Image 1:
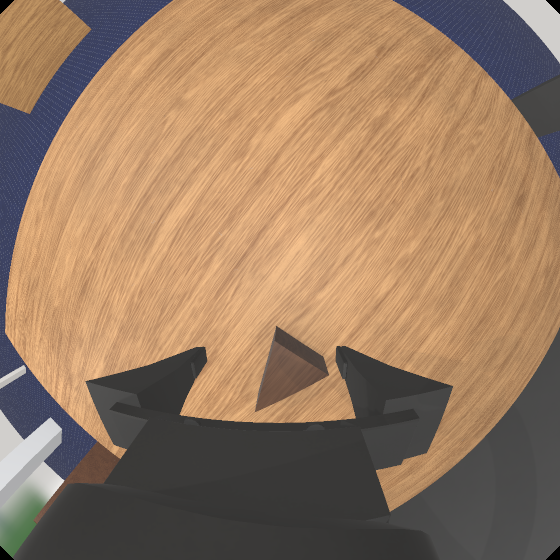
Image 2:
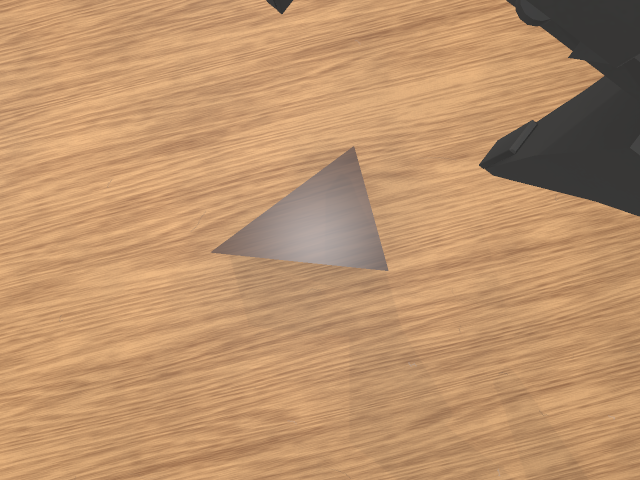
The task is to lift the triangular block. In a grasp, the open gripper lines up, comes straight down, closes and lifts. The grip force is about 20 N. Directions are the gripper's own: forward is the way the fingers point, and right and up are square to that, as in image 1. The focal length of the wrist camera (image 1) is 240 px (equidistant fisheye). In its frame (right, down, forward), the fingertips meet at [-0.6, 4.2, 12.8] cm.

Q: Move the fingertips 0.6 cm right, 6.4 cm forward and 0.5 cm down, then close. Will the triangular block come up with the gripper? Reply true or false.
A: false

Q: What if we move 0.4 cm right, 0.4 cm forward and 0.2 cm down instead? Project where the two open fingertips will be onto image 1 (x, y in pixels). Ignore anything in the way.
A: [215, 353] and [340, 352]

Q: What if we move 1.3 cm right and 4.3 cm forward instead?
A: [241, 328] and [341, 326]
